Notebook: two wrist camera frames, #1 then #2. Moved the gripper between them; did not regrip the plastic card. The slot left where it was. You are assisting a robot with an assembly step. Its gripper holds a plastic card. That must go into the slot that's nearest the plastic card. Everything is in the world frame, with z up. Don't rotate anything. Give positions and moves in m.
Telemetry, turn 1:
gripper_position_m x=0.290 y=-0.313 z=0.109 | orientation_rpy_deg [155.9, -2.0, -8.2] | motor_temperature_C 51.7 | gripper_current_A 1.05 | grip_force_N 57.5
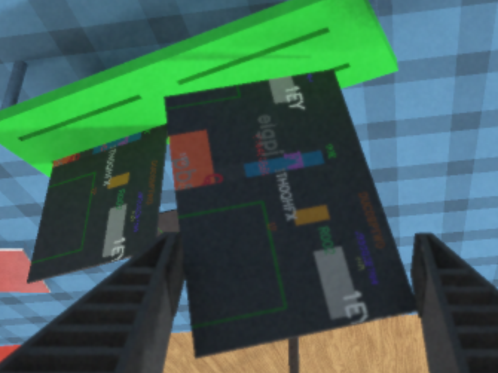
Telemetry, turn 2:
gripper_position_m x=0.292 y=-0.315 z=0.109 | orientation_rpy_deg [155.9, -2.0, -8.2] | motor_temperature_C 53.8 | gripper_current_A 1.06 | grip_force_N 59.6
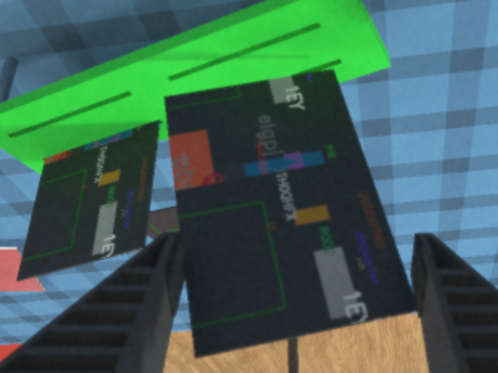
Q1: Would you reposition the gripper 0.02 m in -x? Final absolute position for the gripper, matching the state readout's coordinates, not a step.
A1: x=0.272 y=-0.315 z=0.109

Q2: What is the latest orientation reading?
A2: [155.9, -2.0, -8.2]
